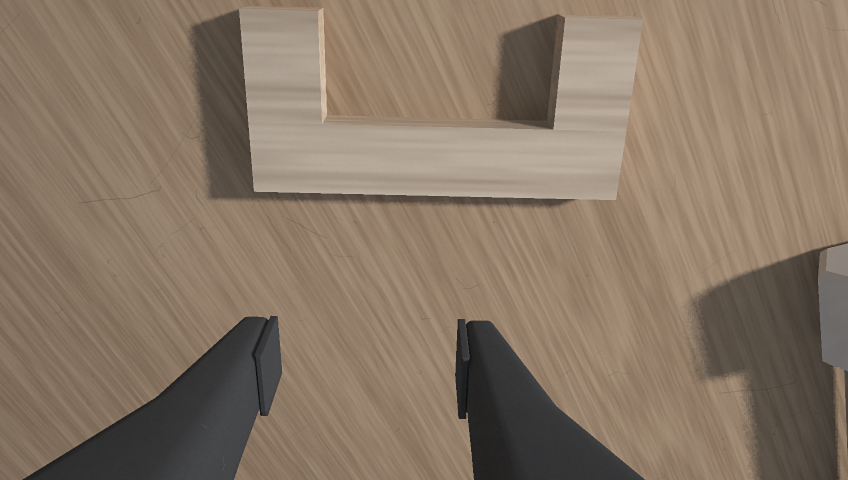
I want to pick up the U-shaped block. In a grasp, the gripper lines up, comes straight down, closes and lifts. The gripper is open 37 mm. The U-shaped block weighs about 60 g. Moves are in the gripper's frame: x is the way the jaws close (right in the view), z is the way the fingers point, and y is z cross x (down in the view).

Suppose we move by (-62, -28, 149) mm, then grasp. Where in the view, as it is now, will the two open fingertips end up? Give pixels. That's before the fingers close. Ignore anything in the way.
(192, 76) and (285, 78)

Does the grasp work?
No
